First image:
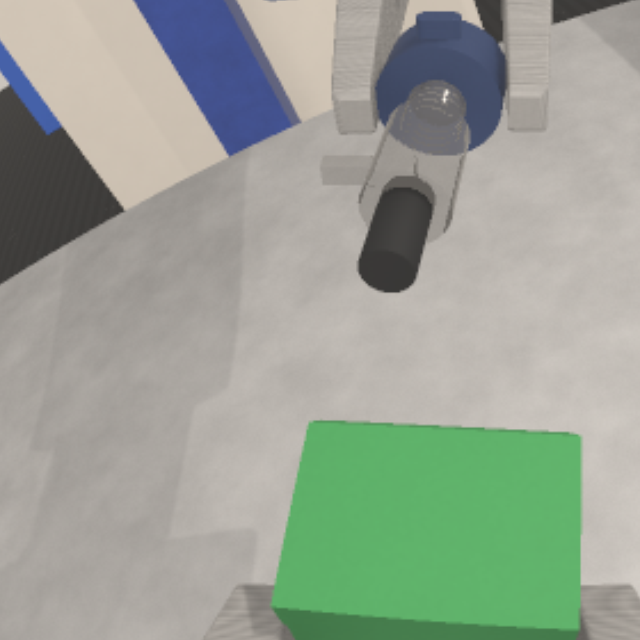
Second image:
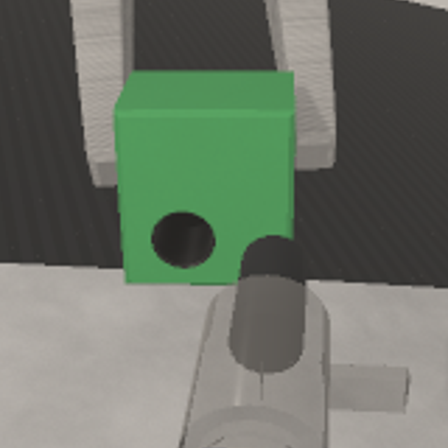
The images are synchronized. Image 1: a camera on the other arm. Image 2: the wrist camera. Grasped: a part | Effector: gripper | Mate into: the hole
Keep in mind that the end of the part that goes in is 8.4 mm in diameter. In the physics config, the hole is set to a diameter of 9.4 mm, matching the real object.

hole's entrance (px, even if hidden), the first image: (480, 519)
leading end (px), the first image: (386, 272)
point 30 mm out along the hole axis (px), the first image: (493, 337)
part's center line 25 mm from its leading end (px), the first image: (417, 169)
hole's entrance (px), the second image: (183, 240)
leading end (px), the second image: (274, 262)
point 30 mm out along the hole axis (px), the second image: (163, 343)
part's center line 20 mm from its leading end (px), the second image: (264, 358)
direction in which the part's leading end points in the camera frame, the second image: [0.10, -0.56, 0.82]
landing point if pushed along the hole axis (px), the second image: (275, 168)
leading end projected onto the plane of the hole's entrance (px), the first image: (351, 461)

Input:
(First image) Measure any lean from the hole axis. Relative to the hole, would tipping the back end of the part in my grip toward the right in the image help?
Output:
No

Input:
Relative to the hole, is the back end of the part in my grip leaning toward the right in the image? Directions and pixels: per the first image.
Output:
Yes

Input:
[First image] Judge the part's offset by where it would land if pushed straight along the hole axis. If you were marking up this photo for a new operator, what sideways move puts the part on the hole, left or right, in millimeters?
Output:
Right, 16.3 mm

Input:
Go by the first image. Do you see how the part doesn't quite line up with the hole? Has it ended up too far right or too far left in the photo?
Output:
It's ended up too far left.

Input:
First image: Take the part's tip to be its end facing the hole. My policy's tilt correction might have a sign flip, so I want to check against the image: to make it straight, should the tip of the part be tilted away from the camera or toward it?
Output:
The tip should be tilted away from the camera.

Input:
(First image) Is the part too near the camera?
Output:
Yes

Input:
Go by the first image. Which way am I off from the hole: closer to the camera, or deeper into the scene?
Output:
Closer to the camera.
